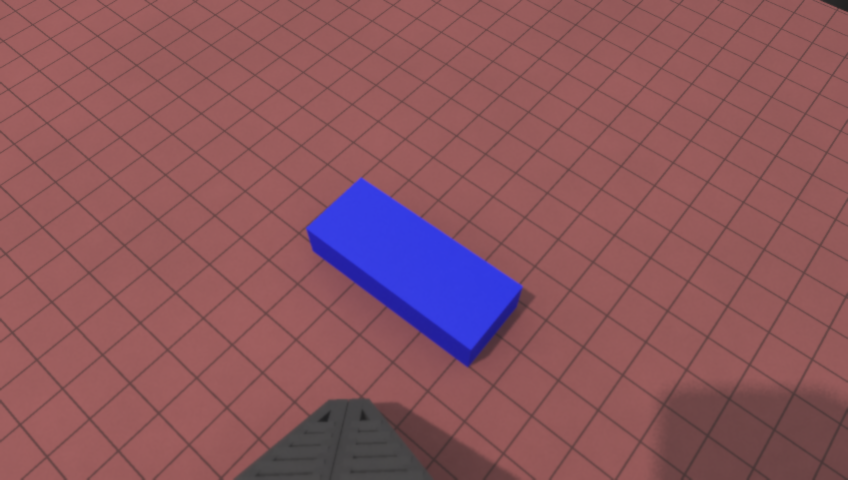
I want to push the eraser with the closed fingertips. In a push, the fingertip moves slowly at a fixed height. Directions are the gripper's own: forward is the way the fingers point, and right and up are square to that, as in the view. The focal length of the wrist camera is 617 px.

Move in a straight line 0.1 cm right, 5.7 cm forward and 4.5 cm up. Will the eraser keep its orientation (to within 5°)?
No.

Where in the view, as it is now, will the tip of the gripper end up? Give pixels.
(360, 185)

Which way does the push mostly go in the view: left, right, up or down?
up
